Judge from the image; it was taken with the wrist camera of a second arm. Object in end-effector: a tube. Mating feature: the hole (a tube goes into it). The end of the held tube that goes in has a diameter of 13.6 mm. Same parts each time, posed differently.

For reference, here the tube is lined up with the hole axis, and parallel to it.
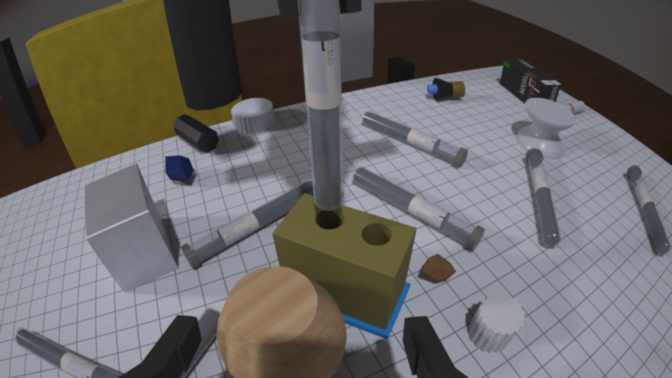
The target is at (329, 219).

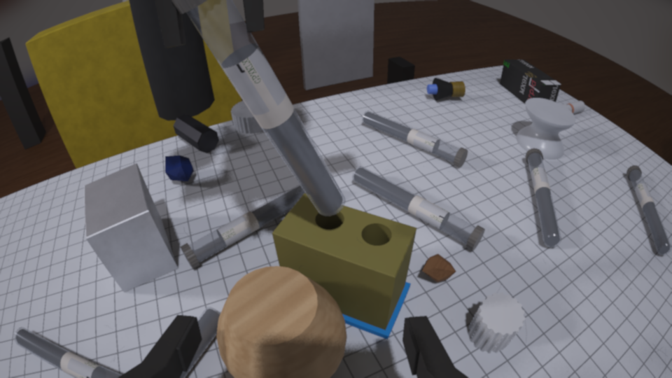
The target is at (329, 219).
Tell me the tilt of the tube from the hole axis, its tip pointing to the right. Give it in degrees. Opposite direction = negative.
20
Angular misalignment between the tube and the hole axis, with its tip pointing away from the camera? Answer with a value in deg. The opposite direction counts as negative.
6
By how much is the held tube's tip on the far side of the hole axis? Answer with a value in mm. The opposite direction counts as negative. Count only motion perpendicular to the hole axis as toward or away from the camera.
-8
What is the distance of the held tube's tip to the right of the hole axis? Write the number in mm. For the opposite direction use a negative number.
1
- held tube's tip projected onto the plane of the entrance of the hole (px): (333, 231)
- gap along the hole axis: 17 mm

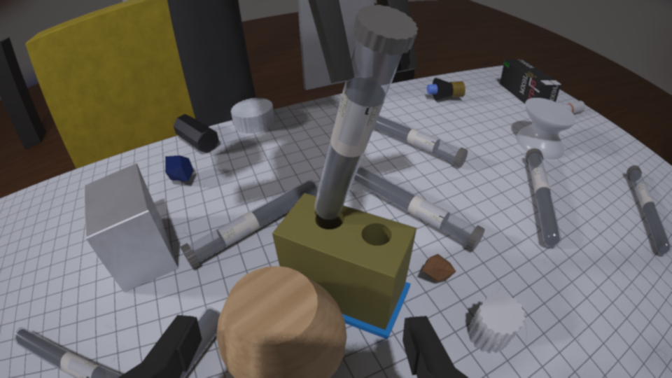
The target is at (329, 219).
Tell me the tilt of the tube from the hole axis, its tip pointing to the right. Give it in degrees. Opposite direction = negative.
-10
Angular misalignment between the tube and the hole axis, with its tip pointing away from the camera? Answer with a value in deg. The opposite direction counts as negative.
19
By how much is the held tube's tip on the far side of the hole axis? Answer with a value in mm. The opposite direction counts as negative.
3
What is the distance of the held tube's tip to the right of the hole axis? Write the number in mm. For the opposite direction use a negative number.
-1
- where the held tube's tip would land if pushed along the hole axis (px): (328, 214)
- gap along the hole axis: 4 mm

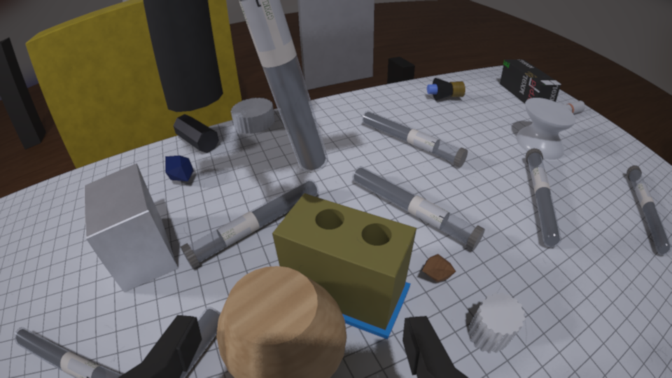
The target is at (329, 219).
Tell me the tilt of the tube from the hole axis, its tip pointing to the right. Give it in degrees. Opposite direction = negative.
11
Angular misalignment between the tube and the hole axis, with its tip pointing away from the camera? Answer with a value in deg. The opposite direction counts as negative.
2
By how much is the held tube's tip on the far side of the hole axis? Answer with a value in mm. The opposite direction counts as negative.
6
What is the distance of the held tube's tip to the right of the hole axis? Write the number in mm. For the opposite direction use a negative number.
-6
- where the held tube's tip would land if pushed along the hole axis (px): (318, 210)
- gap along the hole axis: 30 mm

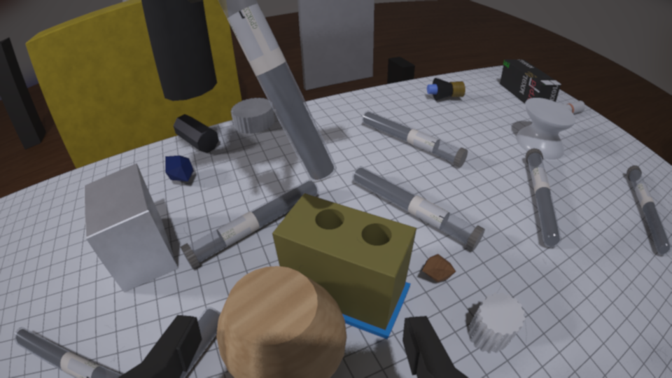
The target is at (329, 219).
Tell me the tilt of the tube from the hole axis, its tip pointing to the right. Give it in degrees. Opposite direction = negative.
21
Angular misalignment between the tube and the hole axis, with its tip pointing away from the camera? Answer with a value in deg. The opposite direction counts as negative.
-14
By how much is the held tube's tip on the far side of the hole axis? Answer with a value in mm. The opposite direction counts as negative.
2
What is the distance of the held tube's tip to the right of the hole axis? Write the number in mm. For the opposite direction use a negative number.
-2
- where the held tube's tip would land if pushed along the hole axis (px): (326, 216)
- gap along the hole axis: 27 mm

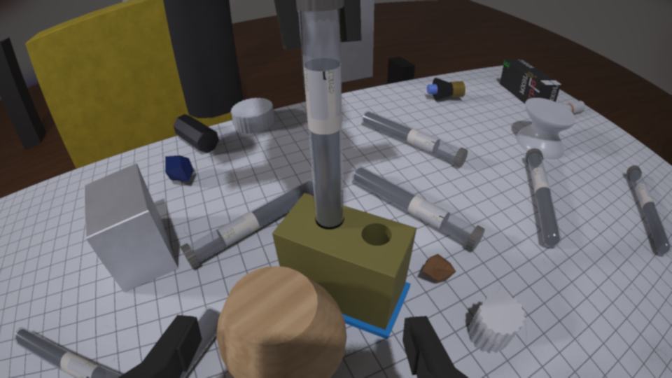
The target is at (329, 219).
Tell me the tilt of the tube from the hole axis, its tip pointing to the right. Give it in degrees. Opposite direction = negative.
0
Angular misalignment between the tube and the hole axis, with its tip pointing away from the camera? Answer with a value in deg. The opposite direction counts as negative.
0
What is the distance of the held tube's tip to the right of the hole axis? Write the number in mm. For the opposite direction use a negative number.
0
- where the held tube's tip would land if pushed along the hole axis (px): (330, 218)
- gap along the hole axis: 1 mm

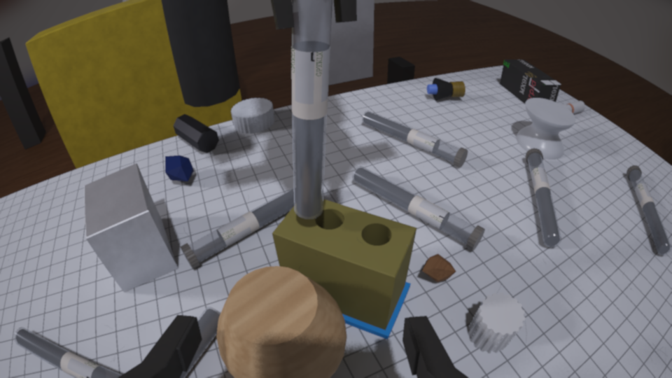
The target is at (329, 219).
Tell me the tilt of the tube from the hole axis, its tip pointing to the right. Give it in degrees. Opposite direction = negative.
-4
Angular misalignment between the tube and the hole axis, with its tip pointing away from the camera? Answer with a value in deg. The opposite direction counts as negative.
0
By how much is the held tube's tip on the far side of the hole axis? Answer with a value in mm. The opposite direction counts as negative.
-2
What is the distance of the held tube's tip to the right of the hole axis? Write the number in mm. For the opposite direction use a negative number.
-10
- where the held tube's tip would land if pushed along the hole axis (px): (310, 223)
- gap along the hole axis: 9 mm

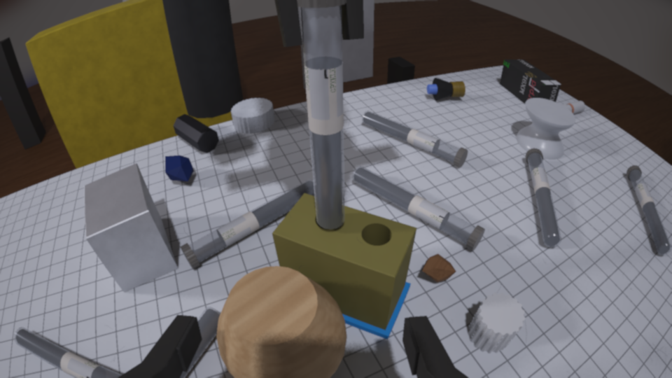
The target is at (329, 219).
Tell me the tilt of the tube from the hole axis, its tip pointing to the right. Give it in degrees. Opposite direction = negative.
0
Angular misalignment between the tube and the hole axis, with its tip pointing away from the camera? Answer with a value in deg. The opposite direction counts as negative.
0
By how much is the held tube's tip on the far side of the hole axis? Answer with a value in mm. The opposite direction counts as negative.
-3
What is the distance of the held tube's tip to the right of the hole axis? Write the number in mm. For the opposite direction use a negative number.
0
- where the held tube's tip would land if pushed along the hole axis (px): (330, 223)
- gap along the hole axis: 2 mm
